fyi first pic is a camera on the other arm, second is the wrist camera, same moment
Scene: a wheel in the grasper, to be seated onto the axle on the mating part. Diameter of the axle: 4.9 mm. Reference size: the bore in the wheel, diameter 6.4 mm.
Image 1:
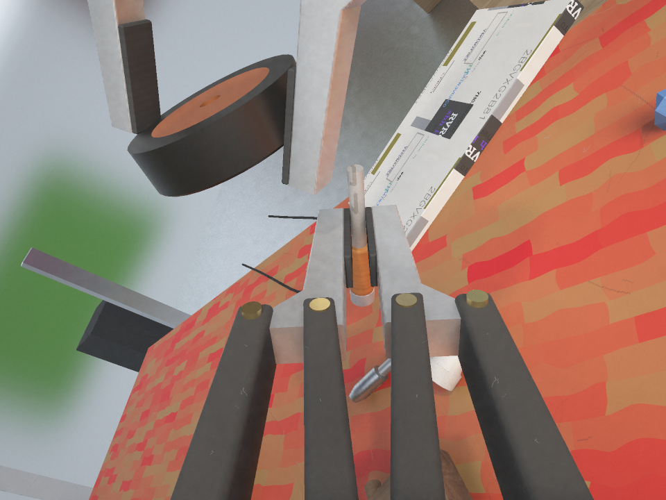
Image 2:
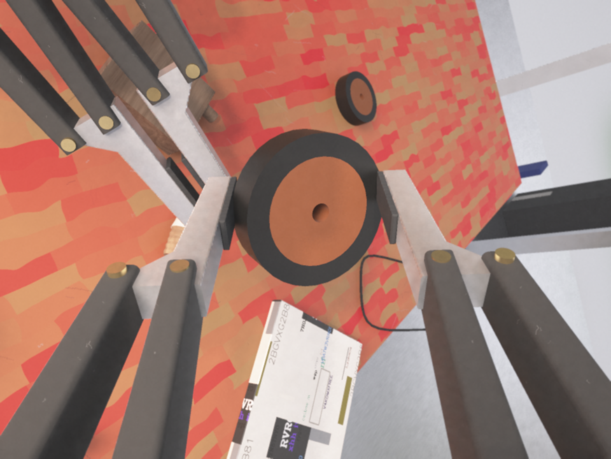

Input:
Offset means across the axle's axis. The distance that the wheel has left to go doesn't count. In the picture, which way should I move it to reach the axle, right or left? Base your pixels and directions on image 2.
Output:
left
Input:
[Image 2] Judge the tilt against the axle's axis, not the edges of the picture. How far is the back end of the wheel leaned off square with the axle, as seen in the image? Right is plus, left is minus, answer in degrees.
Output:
20°
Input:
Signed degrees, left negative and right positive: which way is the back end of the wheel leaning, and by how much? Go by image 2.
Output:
+20°
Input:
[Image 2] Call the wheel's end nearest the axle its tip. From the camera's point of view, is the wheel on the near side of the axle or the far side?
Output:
The near side.
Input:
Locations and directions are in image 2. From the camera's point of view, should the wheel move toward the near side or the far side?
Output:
Toward the far side.
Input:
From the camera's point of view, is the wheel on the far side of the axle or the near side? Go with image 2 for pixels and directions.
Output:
The near side
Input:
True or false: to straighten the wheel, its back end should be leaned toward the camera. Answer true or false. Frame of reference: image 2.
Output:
false
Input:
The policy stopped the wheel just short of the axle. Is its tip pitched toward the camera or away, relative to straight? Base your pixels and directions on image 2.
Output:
Its tip is pitched away from the camera.
